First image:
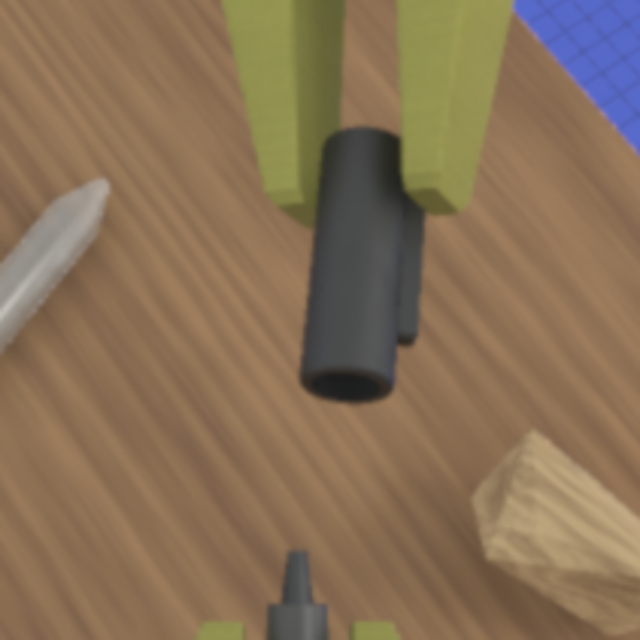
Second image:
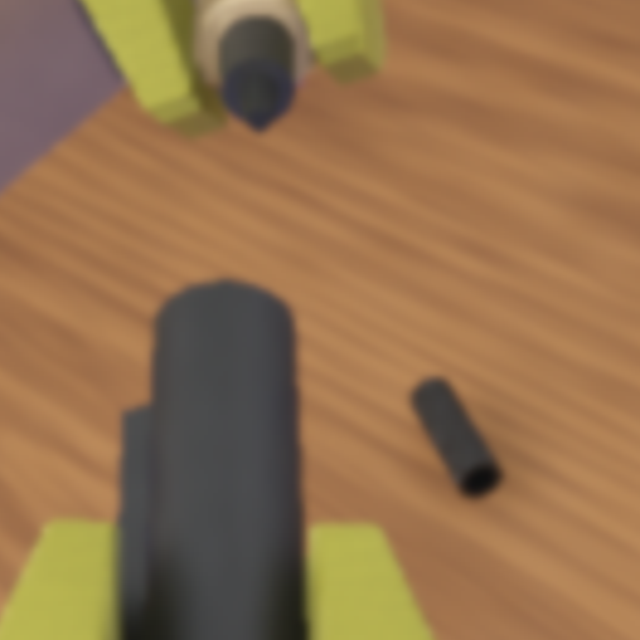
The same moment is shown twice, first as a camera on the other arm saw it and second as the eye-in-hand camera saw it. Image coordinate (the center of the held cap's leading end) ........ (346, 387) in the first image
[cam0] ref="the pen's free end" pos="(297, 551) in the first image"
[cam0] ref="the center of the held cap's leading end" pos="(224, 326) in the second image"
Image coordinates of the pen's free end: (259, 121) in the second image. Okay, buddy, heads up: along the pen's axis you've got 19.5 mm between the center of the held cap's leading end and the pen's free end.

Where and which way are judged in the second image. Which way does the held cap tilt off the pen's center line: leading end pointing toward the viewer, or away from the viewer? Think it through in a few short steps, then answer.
If it were straight, the held cap would be seen about 33° from end-on
It's seen about 48° from end-on
Its rear end leans 48 - 33 = 15° away from the viewer, so its leading end points toward the viewer
Final answer: toward

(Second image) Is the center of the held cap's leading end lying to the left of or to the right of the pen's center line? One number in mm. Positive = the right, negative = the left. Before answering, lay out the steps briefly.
Leading end at (224, 326), pen at (259, 121)
Gap along the axis ≈ 19.5 mm
Pushed straight on, it lands at (224, 205)
Its miss has a component of 36.2 px to the left
Scale that way ≈ 11.39 px/mm
Offset = 36.2 / 11.39 = 3.2 mm
Final answer: -3.2

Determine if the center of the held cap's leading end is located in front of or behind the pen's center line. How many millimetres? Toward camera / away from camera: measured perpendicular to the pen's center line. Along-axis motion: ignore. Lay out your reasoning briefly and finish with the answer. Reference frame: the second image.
The second image: leading end at (224, 326), pen at (259, 121)
The first image: leading end at (346, 387), pen at (297, 551)
Let g be the gap along the axis, d the offset away from the second image's camera, and s the offset to the right in the second image
s ≈ -3.2 mm
In the second image it looks 16.1 mm out along the axis: 0.46 g + 0.89 d + 0.02 s = 16.1
In the first image it looks 19.4 mm out along the axis: 1.0 g - 0.01 d = 19.4
Solving: g = 19.5 mm, d = 8.1 mm
Final answer: behind, 8.1 mm
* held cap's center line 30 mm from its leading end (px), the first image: (364, 173)
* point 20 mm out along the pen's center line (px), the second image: (263, 239)
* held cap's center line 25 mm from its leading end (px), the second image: (226, 594)
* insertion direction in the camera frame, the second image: [0.03, -0.44, 0.90]
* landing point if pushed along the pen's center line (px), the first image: (347, 551)

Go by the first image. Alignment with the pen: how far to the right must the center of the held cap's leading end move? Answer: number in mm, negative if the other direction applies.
-5.7
